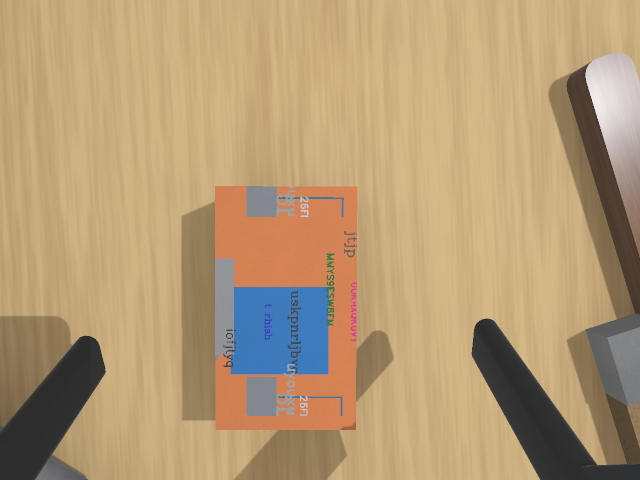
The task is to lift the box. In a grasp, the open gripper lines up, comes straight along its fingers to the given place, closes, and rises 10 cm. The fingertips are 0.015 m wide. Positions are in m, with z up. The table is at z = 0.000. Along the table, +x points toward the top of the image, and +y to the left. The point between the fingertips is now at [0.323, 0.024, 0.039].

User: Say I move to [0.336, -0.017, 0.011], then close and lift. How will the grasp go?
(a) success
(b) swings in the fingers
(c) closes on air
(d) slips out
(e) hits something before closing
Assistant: e
